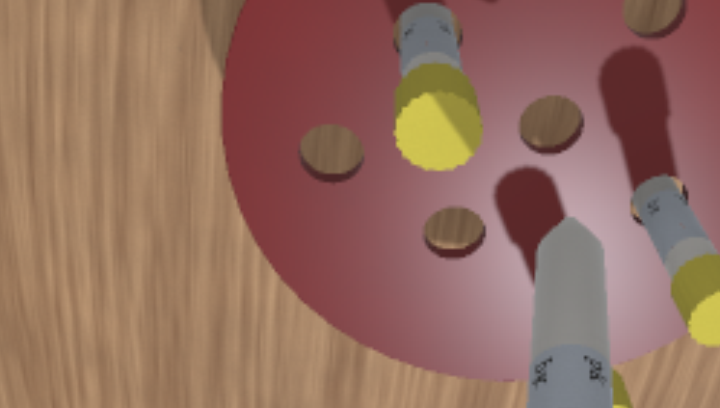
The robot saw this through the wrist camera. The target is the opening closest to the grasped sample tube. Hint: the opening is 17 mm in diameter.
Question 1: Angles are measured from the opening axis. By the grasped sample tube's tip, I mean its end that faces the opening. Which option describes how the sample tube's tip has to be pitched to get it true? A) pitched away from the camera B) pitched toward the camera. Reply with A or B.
B
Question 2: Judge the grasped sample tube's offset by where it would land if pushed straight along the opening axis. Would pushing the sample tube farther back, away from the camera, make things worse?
No
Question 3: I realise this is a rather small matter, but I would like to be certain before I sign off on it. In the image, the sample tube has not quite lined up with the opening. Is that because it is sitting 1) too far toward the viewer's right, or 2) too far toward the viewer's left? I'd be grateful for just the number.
2
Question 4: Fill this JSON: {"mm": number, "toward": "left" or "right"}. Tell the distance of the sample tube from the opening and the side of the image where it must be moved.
{"mm": 3.9, "toward": "right"}
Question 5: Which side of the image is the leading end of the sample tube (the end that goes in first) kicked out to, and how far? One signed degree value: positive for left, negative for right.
-10°
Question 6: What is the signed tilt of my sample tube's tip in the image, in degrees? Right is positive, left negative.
10°
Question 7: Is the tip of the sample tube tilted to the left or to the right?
The tip is tilted to the right.
